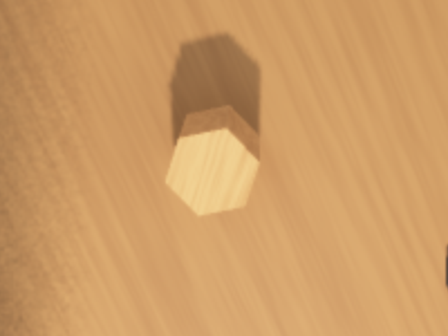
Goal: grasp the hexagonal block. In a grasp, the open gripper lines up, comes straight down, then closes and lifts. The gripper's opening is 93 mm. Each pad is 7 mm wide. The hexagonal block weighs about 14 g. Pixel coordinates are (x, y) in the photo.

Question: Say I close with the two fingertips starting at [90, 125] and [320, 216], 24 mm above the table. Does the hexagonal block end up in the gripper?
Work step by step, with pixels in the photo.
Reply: Way in: clear.
The fingers overlap it by 4 mm from their tips.
Width at the pads: 31 mm
Once gripped, the pads press on it head-on.
Weight: about 14 g
Center of mass: [214, 158], 2 mm horizontally from the middle of where it's gripped
The pads can hold that.
Answer: Yes.
